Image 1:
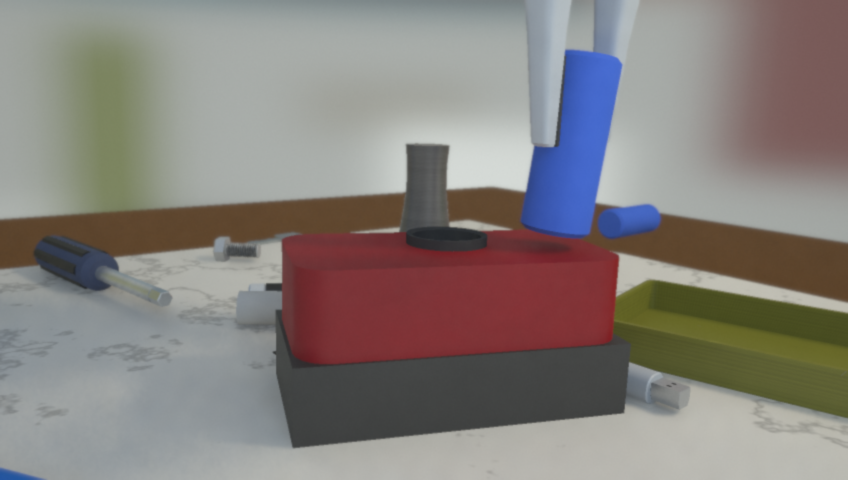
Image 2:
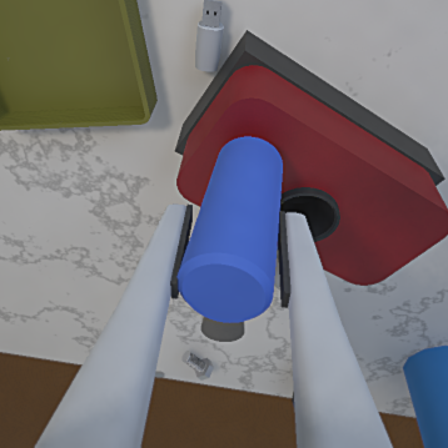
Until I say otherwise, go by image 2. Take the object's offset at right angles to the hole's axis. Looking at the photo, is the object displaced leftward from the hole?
Yes
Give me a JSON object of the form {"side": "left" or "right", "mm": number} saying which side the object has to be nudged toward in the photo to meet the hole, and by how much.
{"side": "right", "mm": 21.5}
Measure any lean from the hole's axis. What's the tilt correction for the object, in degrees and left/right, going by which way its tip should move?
4° left
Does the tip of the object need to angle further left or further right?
Further left
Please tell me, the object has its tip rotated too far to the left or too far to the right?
Too far to the right.
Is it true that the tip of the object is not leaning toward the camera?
Yes
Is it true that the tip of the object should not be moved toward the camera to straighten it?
No
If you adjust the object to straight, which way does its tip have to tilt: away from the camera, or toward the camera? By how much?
Toward the camera, 5 degrees
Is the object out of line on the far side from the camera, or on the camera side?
On the camera side, 34.6 mm.
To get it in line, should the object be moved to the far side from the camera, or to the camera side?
To the far side from the camera, 34.6 mm.
